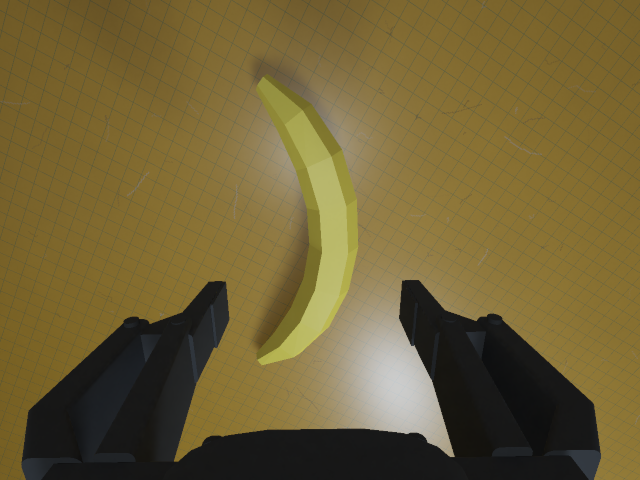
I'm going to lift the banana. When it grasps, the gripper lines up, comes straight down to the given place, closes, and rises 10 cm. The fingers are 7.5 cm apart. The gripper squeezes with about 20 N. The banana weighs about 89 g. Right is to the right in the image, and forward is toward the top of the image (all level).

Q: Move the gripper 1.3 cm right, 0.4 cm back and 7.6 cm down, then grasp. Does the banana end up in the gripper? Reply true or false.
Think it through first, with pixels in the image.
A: Open fingertips: (276, 249) and (392, 248)
Their height above the table: 0.5 cm
Way in: clear.
The fingers overlap it by 2.1 cm from their tips.
Width at the pads: 3.2 cm
Once gripped, the pads press on it about 5° from head-on.
Weight: about 89 g
Center of mass: (315, 244), 1.2 cm horizontally from the middle of where it's gripped
The pads can hold that.
Answer: true

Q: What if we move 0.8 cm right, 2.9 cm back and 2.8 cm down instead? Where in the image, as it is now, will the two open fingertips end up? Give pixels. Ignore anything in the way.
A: (259, 323) and (398, 322)

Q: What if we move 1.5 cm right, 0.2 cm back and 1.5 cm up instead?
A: (256, 323) and (445, 321)

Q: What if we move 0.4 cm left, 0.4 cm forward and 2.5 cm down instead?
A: (230, 270) and (380, 269)

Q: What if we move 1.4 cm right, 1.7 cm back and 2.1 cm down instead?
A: (268, 311) and (416, 310)
